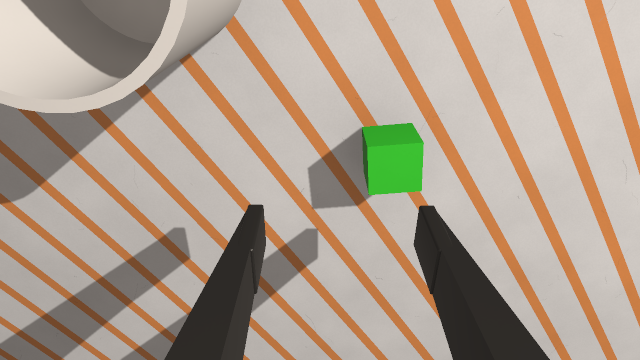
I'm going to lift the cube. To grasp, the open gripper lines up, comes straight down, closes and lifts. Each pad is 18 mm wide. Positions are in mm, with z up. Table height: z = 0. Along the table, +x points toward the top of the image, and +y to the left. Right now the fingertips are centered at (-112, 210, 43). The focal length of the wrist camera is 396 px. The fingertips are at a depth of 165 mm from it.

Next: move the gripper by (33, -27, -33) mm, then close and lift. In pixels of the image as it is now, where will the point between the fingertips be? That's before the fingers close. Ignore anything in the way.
(398, 121)

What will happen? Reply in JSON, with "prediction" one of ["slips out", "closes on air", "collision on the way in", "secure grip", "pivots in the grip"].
{"prediction": "secure grip"}

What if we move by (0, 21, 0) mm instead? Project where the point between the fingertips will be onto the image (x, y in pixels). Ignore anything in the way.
(290, 225)

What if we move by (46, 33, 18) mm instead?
(244, 139)
